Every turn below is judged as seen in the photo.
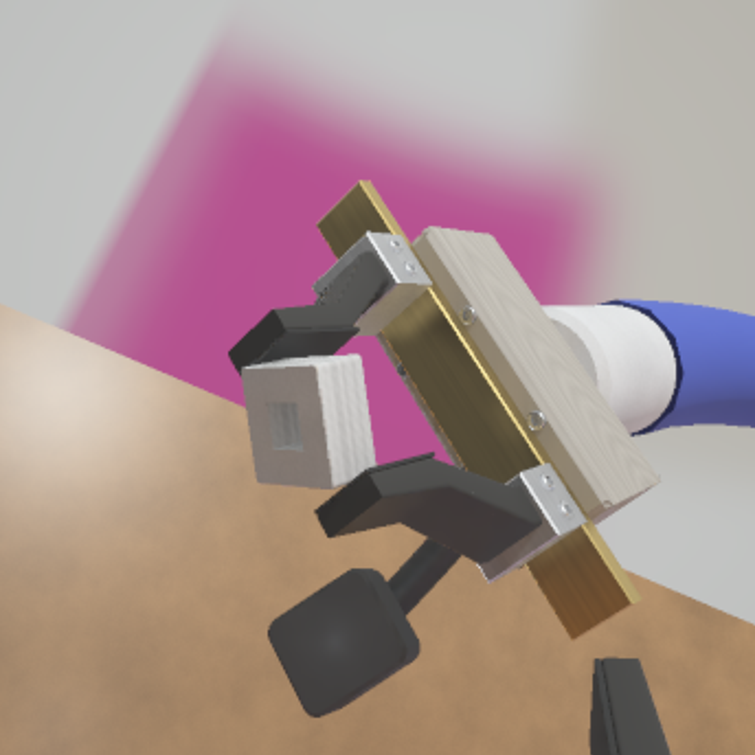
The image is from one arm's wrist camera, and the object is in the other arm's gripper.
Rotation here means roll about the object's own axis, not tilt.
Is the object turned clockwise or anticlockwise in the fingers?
Clockwise

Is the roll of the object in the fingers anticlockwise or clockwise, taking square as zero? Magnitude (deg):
Clockwise, 32°
